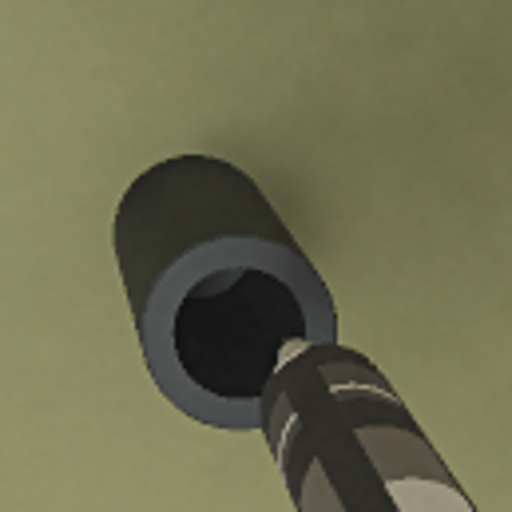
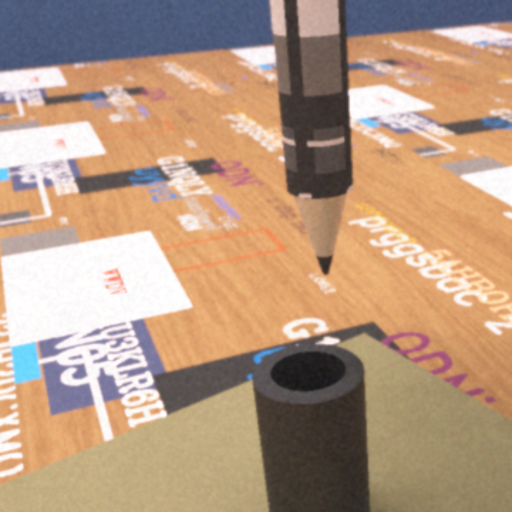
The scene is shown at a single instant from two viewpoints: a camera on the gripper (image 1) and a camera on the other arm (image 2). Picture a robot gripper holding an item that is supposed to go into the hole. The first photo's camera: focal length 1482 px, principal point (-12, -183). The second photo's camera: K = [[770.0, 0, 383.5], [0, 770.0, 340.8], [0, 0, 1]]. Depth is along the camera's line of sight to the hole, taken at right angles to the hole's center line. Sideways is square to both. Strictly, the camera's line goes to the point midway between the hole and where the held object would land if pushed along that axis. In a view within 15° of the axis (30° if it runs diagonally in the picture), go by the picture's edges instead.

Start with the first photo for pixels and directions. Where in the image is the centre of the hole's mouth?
(239, 333)
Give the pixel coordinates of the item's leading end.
(288, 342)
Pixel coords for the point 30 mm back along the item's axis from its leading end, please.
(354, 460)
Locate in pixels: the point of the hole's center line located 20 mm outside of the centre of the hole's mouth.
(269, 396)
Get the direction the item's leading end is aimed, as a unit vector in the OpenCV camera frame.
[0.00, -0.01, 1.00]
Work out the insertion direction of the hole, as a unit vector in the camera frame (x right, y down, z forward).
[0.00, -0.01, 1.00]
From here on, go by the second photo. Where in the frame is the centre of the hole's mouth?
(308, 370)
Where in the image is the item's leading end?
(325, 273)
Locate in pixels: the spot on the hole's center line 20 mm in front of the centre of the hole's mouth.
(301, 289)
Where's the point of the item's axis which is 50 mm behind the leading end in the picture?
(309, 20)
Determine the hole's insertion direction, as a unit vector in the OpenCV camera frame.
[0.02, 0.87, 0.50]
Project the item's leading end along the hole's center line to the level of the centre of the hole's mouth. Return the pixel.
(331, 358)
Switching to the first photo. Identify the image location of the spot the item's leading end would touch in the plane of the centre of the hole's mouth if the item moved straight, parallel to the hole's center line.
(254, 281)
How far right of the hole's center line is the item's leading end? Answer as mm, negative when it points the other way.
+5
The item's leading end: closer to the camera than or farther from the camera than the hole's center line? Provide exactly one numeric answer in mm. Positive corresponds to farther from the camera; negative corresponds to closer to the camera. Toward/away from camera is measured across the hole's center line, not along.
-5
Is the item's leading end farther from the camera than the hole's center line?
No
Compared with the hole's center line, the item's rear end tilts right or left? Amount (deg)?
0°
